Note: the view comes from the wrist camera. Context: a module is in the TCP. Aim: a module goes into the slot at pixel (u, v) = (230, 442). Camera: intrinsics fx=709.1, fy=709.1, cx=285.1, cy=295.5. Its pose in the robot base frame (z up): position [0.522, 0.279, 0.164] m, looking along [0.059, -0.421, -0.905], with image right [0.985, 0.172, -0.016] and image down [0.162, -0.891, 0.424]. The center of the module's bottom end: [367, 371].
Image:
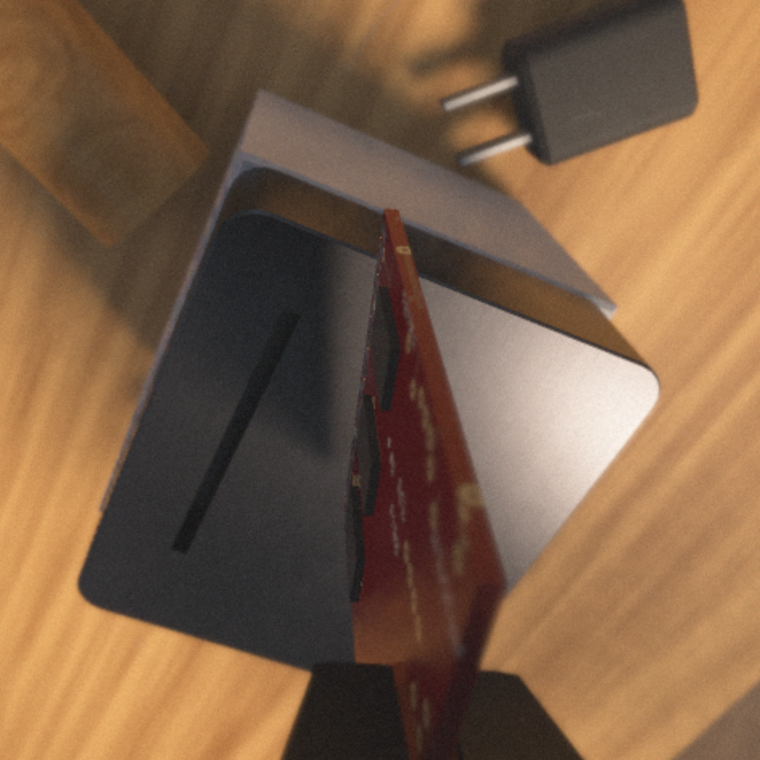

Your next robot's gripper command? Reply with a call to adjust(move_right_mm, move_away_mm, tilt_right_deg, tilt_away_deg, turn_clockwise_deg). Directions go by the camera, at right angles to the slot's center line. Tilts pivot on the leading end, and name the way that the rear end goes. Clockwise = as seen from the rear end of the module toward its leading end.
adjust(-18.6, 16.1, 0, -5, 19)
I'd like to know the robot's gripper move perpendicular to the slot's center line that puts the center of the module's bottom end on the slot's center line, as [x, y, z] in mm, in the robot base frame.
[-15.6, -19.0, 0.0]
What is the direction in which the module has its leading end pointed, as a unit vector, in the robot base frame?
[-0.01, 0.09, -1.00]
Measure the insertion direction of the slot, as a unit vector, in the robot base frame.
[0.00, 0.00, -1.00]
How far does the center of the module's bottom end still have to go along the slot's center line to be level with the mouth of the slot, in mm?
6 mm
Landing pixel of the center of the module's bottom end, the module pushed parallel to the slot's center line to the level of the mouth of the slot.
[363, 347]
